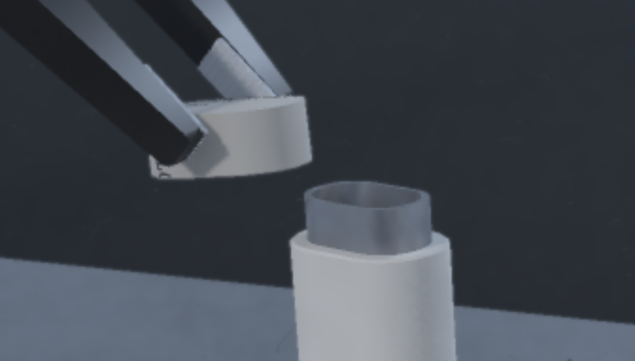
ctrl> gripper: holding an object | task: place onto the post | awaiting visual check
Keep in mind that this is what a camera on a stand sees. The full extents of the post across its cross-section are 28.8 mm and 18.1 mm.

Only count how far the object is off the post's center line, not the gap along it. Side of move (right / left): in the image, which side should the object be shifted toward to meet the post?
Right
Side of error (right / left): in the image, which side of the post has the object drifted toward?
Left
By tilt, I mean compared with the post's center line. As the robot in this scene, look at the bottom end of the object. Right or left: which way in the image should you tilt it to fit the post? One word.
left
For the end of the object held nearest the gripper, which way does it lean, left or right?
left
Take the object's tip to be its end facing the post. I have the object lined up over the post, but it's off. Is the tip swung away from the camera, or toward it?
Toward the camera.
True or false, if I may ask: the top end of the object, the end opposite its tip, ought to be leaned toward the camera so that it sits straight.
True
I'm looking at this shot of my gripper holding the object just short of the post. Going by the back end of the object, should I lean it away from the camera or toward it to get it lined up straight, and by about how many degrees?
Toward the camera, 6°
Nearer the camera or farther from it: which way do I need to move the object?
Nearer the camera.
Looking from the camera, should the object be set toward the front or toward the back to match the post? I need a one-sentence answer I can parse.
It should be set toward the front.
